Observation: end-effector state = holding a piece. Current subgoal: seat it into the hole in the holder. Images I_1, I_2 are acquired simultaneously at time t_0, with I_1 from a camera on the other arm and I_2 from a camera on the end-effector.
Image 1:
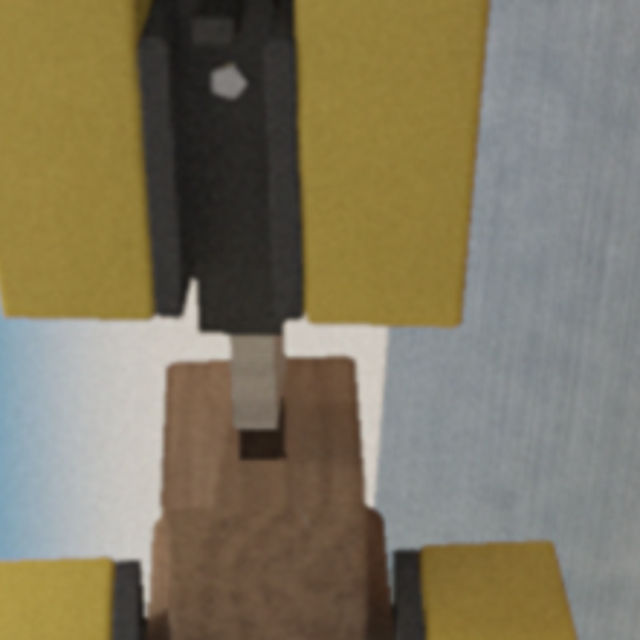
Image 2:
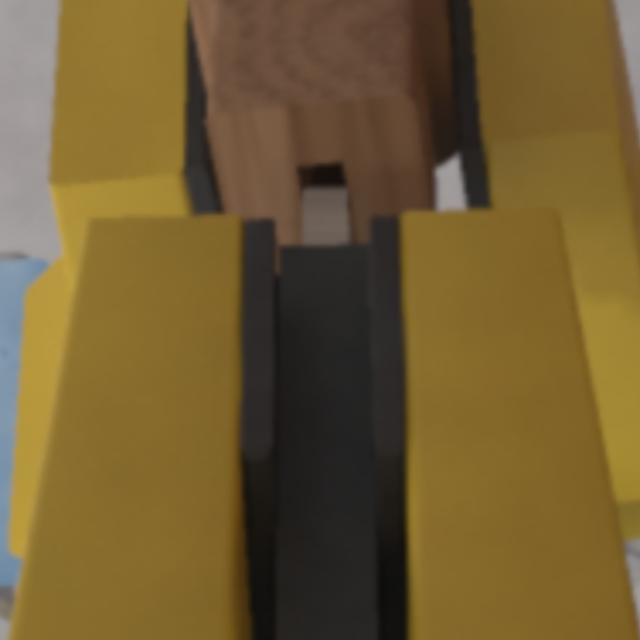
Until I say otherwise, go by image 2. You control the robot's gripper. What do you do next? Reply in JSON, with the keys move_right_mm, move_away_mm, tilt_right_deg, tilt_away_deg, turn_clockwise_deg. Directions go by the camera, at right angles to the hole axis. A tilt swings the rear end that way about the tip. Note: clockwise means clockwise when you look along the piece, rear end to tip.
{"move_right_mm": 0.0, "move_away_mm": 0.1, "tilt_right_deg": 0, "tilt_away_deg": 0, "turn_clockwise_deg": -6}
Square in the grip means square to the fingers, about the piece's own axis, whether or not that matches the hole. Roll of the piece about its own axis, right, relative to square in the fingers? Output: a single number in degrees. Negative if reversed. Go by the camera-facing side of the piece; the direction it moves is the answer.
0.0
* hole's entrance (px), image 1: [262, 428]
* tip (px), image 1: [260, 399]
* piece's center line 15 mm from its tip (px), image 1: [250, 162]
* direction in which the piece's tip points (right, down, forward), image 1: [0.03, 0.85, 0.53]
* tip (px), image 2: [326, 227]
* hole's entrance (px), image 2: [326, 205]
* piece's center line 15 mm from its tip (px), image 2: [327, 434]
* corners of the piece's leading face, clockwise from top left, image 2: [303, 187], [347, 186], [349, 267], [306, 267]
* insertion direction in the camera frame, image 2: [-0.03, -0.63, 0.78]
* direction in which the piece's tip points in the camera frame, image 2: [-0.03, -0.63, 0.78]
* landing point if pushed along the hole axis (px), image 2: [326, 203]
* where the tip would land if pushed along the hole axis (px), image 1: [262, 427]
